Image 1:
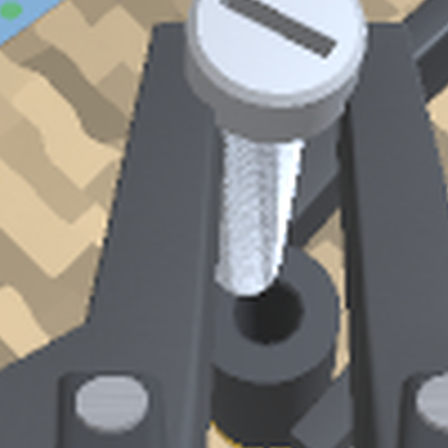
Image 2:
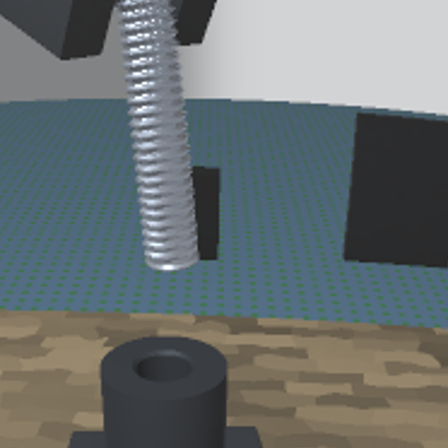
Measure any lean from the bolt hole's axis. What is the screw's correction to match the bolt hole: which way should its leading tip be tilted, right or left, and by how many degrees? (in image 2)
Left, 4 degrees
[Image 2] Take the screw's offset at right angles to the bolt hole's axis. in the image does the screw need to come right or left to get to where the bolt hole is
left
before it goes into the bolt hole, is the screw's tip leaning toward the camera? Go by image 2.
no
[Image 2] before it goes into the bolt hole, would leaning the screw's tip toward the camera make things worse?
no
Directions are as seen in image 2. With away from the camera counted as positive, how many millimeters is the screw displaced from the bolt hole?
1.9 mm
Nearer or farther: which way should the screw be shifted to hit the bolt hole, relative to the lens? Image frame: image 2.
Nearer
